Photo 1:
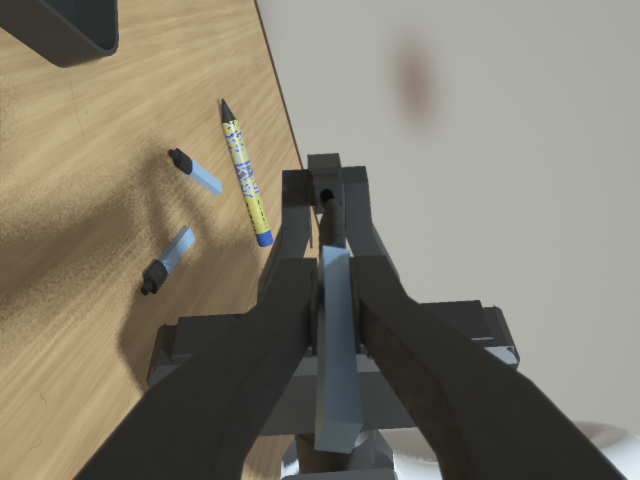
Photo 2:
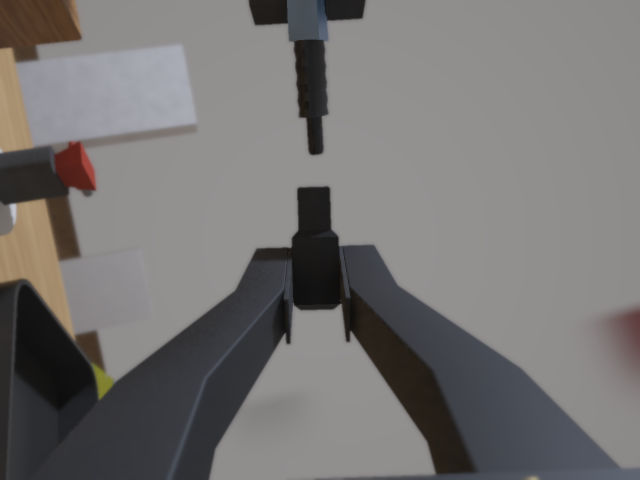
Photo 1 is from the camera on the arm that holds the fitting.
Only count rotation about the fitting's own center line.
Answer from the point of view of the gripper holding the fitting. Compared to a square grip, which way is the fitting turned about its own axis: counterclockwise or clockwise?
Clockwise
